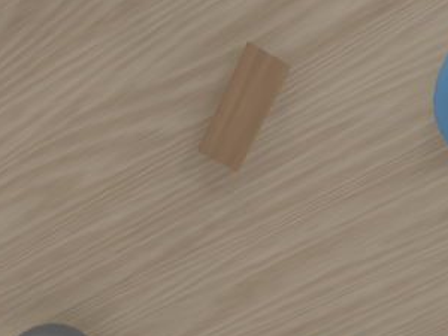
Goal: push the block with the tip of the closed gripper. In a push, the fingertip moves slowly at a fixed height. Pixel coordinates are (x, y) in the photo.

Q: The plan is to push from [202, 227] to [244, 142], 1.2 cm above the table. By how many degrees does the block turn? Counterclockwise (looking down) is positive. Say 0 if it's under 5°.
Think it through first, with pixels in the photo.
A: In the photo, it goes mostly up.
The center of mass is at [242, 110].
The push's line passes right of the center of mass.
Pushing up, right of the center of mass, turns it counterclockwise.
Answer: 17
